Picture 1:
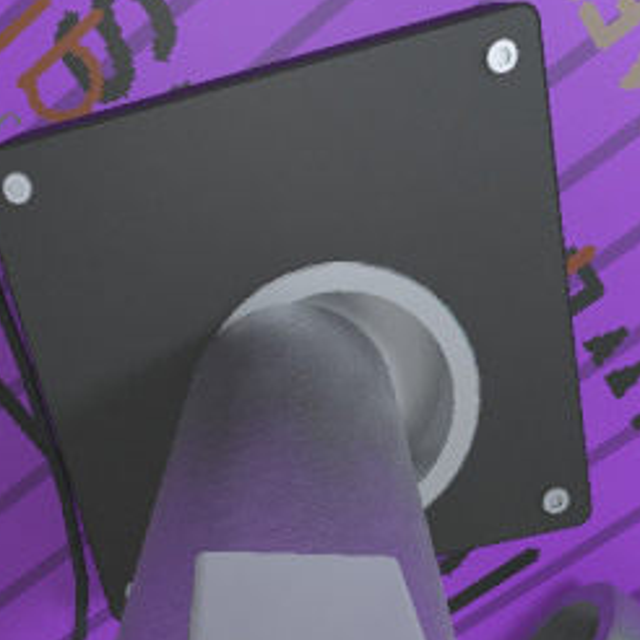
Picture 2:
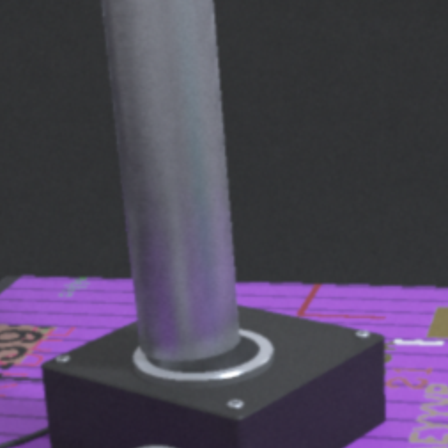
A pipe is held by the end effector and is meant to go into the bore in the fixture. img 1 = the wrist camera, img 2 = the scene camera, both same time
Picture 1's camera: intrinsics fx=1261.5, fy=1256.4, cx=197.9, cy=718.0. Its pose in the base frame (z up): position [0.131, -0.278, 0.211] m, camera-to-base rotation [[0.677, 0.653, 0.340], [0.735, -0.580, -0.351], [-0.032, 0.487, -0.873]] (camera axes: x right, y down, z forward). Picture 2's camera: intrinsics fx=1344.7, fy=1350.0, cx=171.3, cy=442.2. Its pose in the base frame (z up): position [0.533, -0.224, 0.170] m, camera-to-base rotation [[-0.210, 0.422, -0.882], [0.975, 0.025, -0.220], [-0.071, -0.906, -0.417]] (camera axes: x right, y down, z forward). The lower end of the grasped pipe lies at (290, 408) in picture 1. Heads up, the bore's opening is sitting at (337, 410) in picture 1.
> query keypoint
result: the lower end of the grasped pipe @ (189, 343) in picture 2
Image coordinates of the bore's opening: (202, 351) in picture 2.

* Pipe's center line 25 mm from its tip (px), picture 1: (289, 463)
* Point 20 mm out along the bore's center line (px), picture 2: (198, 285)
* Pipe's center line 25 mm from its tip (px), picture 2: (181, 260)
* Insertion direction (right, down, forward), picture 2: [0.07, 0.91, 0.42]
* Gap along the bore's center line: 0.7 mm
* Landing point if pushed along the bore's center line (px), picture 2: (190, 345)
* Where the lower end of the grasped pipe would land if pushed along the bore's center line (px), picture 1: (290, 407)
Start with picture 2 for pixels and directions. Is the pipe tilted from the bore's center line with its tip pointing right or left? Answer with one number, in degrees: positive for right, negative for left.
1
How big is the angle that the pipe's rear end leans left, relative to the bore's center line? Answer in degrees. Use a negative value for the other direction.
1
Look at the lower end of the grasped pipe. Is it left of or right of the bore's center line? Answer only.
Left
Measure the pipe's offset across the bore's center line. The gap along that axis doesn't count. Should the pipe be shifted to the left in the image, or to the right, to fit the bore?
It should be shifted to the right.
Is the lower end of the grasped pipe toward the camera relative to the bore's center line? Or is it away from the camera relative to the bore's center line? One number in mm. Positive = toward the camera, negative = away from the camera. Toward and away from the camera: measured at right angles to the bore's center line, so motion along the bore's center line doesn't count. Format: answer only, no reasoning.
-5.8
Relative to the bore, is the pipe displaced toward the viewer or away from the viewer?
Away from the viewer
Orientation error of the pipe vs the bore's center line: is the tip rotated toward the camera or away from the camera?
Toward
